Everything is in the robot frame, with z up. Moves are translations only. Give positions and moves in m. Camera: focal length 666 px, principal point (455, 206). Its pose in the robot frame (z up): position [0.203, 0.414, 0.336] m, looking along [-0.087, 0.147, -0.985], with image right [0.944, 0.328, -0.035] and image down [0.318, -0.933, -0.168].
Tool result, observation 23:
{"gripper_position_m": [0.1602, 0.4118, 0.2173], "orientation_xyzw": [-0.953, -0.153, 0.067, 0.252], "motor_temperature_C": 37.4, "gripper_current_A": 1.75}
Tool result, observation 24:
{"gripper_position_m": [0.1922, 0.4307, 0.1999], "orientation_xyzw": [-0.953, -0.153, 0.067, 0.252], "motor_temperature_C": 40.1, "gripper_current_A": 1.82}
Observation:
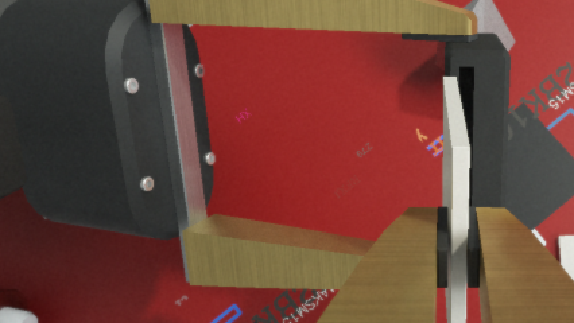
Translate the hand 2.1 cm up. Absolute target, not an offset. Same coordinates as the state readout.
[0.1922, 0.4307, 0.2209]
